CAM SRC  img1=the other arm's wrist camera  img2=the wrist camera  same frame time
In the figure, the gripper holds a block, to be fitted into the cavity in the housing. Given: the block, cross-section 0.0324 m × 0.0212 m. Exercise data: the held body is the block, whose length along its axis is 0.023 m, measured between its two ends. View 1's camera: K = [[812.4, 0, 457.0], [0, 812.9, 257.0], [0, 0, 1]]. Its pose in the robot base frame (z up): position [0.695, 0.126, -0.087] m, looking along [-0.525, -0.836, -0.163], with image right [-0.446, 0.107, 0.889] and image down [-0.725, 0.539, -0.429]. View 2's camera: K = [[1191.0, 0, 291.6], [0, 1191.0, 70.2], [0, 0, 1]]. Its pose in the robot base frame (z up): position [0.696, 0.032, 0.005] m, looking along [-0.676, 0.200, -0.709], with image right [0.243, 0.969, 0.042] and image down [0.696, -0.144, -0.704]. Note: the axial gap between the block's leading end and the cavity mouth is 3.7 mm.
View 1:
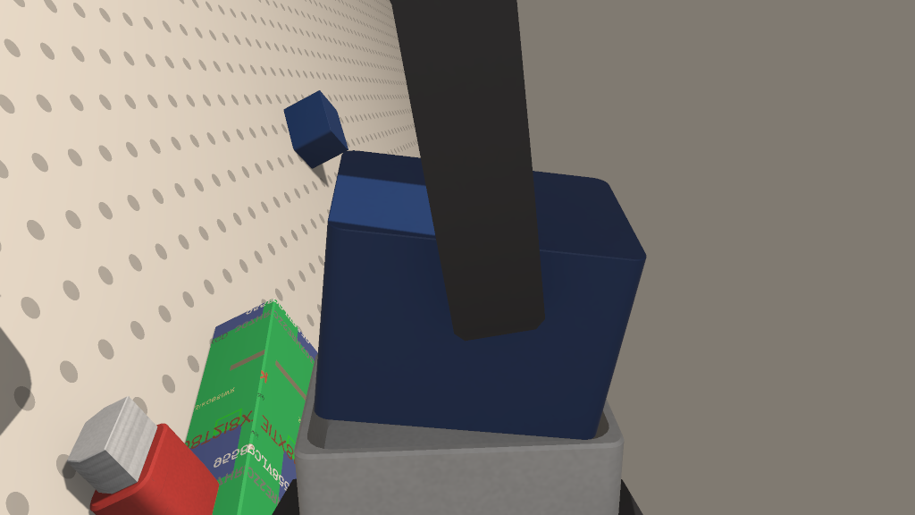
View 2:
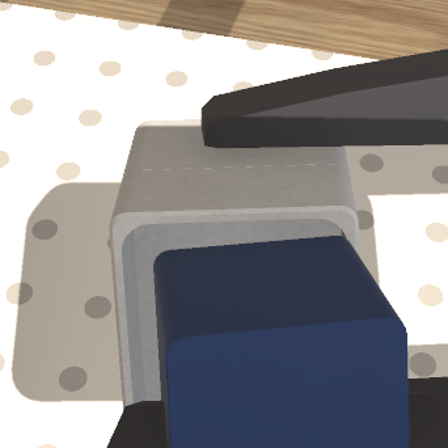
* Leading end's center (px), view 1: (454, 373)
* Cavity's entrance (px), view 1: (455, 390)
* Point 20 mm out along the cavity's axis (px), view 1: (454, 242)
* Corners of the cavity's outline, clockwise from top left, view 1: (324, 351), (574, 343), (614, 438), (303, 450)
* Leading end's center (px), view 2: (259, 385)
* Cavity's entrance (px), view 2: (239, 366)
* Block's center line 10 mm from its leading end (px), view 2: (272, 429)
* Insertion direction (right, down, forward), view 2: [-0.03, -0.31, 0.95]
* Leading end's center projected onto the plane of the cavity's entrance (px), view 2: (259, 367)
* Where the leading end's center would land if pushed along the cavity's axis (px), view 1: (454, 399)

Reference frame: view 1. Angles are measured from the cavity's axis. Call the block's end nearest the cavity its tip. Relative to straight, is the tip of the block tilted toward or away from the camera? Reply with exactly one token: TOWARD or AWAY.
AWAY

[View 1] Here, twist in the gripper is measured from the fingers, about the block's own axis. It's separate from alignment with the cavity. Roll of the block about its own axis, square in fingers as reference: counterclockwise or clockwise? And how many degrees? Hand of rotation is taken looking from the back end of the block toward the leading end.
Counterclockwise, 1°

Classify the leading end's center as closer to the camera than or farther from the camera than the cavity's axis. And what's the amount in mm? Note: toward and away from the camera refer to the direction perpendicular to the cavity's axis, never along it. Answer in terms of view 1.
Closer, 2.2 mm

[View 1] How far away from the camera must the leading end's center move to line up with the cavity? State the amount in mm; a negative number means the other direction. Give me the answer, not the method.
2.2

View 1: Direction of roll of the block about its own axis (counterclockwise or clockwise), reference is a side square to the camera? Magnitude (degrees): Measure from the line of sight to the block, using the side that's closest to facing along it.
Counterclockwise, 8°

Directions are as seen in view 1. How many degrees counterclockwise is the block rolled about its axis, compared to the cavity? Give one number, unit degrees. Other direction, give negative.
0
